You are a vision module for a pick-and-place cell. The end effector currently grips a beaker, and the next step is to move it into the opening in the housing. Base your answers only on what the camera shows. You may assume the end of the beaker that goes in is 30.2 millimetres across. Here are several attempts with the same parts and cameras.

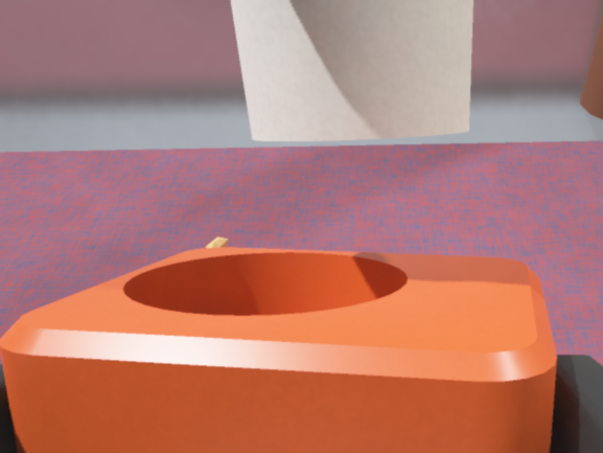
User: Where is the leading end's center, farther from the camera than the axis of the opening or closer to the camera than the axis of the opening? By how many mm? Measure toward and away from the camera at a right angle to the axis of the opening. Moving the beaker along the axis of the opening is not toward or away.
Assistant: 5.0 mm farther

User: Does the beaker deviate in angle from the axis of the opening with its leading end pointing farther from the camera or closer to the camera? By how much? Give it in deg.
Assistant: 1° farther

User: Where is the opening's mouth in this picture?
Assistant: [271, 277]

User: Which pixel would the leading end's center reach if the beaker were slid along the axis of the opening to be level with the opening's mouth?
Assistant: [363, 268]

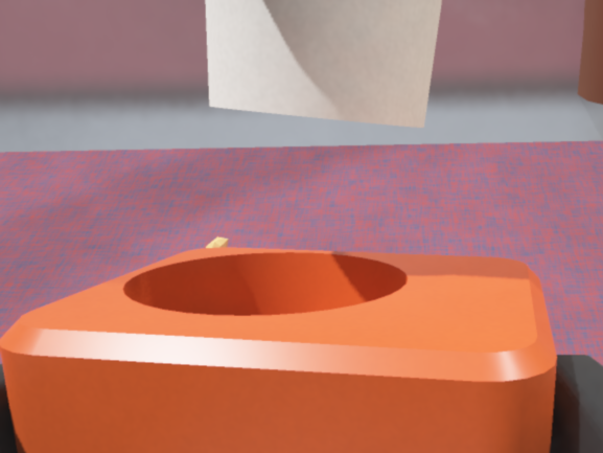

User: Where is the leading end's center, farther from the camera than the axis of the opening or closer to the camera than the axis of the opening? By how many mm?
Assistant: 8.1 mm farther

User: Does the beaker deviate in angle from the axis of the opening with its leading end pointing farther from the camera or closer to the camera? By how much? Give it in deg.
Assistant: 1° farther

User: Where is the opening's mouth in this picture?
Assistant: [271, 277]

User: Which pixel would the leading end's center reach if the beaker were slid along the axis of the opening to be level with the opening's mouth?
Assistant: [323, 264]

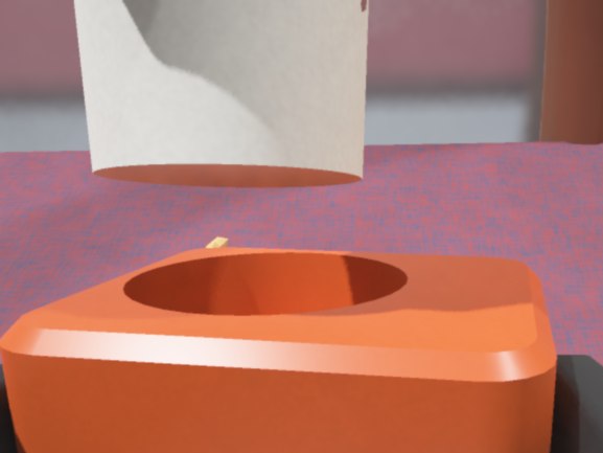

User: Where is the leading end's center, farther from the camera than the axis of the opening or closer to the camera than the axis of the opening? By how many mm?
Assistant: 9.2 mm closer

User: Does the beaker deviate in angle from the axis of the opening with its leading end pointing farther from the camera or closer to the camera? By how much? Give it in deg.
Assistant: 9° closer

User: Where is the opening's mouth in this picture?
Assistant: [271, 277]

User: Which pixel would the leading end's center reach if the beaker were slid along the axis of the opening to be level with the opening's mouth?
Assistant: [242, 295]

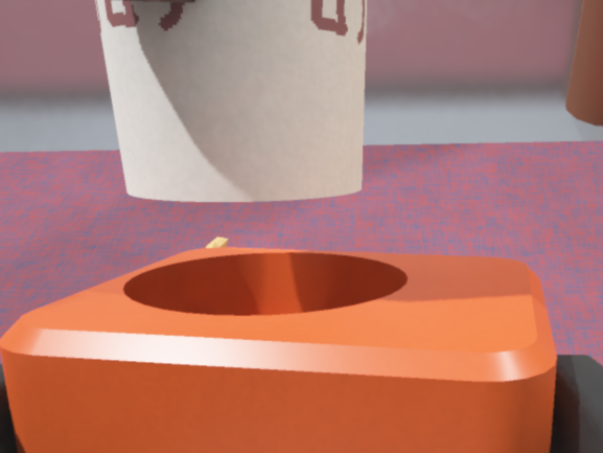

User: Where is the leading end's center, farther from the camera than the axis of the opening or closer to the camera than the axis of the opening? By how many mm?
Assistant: 1.0 mm farther

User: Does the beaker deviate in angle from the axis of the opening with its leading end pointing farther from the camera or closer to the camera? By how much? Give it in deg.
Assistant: 0°

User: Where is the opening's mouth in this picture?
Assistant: [271, 277]

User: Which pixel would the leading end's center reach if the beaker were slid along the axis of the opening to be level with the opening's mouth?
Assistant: [254, 276]

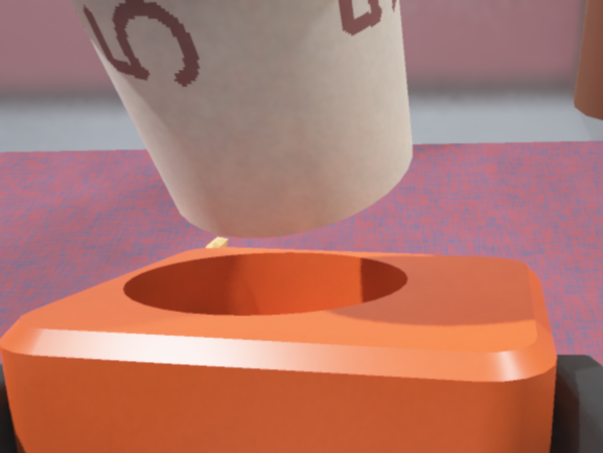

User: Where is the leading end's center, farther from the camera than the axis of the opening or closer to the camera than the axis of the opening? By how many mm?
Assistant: 5.5 mm closer

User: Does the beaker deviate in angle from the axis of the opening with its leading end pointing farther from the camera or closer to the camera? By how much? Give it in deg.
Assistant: 26° farther

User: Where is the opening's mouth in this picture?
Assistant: [271, 277]

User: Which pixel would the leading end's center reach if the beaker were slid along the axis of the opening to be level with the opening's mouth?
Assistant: [298, 286]

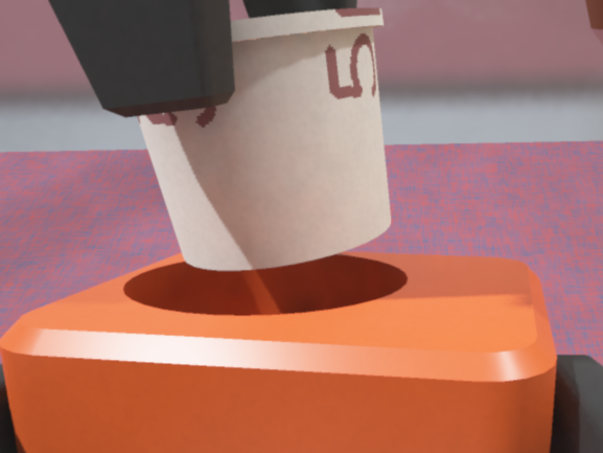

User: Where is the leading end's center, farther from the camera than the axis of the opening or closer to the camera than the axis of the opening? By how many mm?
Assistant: 6.3 mm farther

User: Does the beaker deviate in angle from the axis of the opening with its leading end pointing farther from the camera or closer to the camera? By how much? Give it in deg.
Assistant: 5° farther

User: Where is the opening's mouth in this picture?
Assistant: [271, 277]

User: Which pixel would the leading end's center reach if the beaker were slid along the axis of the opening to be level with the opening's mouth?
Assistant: [290, 267]

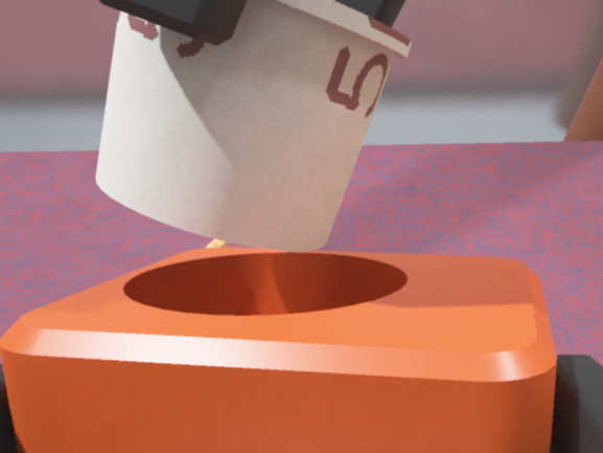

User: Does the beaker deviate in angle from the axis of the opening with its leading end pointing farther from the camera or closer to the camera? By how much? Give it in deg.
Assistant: 7° farther

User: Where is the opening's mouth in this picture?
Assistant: [271, 277]

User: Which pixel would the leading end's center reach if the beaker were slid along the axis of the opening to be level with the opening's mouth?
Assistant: [223, 277]

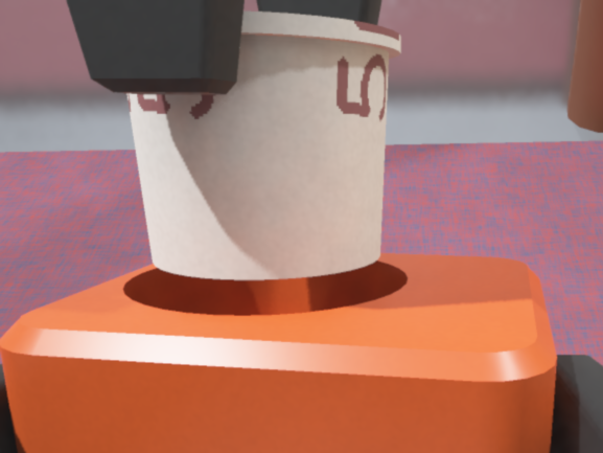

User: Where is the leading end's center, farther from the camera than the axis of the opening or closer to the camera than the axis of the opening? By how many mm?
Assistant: 0.0 mm

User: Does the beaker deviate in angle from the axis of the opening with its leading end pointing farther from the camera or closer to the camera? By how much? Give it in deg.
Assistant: 0°

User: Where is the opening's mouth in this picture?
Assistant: [271, 277]

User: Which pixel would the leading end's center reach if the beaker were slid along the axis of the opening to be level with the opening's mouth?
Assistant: [271, 277]
